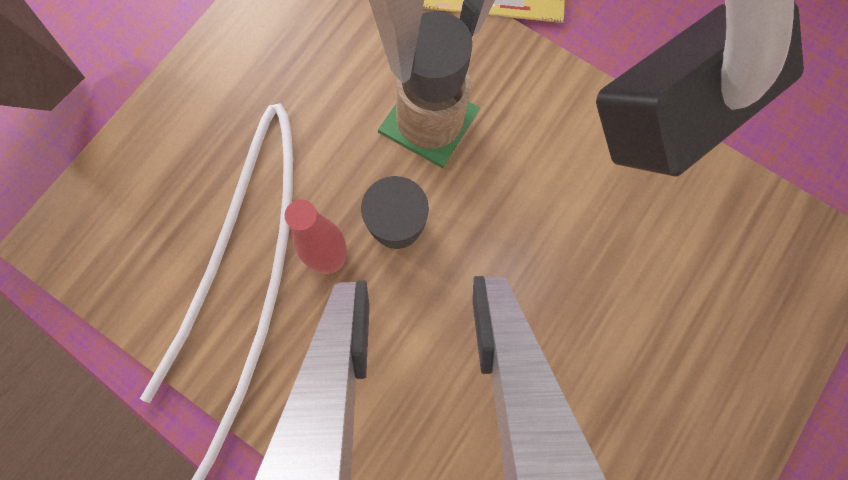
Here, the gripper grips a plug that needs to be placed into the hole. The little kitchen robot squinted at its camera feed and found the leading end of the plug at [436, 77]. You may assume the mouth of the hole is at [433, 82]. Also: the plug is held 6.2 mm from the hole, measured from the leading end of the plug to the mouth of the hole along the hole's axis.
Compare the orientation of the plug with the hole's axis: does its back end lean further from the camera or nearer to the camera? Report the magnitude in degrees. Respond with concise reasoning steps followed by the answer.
Leading end at [436, 77]
30 mm back along its center line: [434, 44]
If it were straight, that would be at [440, 40]
The difference has a component of 4.2 px nearer to the camera
At about 1.86 px/mm, that's 4.2 / 1.86 = 2.3 mm
Its back end leans asin(2.3 / 30) = 4° that way, so its leading end points further from the camera
=> Nearer, 4°

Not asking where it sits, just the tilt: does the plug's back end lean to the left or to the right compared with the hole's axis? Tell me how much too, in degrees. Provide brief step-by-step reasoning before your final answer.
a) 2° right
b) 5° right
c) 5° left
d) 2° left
Leading end at [436, 77]
30 mm back along its center line: [434, 44]
If it were straight, that would be at [440, 40]
The difference has a component of 5.3 px to the left
At about 2.18 px/mm, that's 5.3 / 2.18 = 2.4 mm
Its back end leans asin(2.4 / 30) = 5° that way, so its leading end points to the right
=> c

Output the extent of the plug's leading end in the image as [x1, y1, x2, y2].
[409, 53, 463, 102]

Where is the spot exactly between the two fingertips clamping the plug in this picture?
[435, 52]

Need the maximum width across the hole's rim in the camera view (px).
64 px

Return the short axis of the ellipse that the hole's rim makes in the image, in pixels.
55 px

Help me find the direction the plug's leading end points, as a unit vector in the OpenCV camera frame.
[0.05, 0.23, 0.97]

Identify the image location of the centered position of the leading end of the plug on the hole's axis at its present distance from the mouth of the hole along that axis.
[434, 75]

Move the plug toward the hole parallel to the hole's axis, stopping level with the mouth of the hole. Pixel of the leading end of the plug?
[435, 84]
